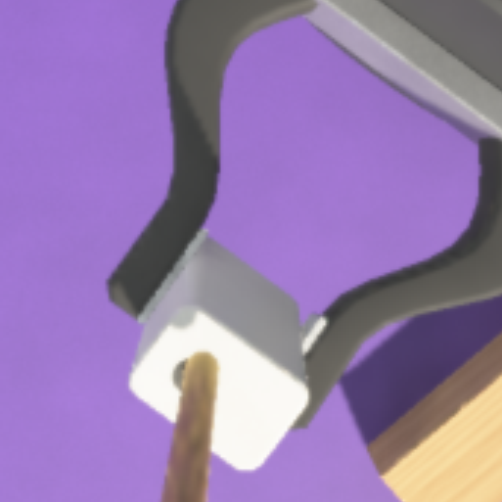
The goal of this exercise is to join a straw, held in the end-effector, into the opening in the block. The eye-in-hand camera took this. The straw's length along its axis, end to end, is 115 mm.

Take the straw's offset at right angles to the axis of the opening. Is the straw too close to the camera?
Yes.
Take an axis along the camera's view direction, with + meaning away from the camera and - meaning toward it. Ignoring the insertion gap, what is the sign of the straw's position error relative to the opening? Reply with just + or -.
-
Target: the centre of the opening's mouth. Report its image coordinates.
(190, 376)
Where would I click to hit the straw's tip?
(202, 367)
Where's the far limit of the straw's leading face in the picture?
(199, 384)
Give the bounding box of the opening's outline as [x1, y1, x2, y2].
[171, 358, 209, 395]
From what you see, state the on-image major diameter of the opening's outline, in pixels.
38 px
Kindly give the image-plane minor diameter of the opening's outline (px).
37 px
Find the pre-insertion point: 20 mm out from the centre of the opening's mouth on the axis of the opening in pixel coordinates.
(181, 431)
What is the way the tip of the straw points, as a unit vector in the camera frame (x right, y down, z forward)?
[0.00, -0.06, 1.00]
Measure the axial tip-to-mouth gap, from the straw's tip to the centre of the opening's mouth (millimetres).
4 mm
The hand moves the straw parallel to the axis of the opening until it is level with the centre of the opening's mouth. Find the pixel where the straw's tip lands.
(203, 358)
